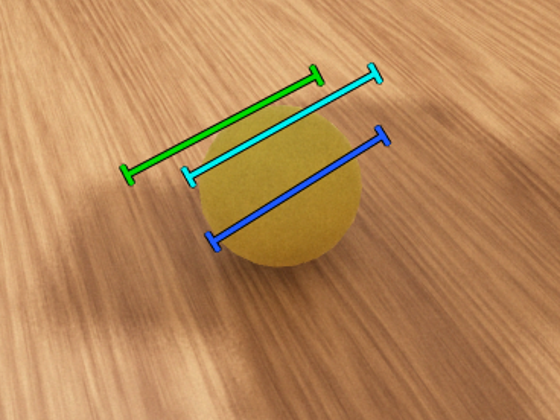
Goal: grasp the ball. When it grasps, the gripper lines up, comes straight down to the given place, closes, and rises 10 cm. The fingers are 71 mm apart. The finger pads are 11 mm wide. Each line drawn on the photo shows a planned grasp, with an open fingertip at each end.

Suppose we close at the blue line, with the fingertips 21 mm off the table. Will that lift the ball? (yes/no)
yes
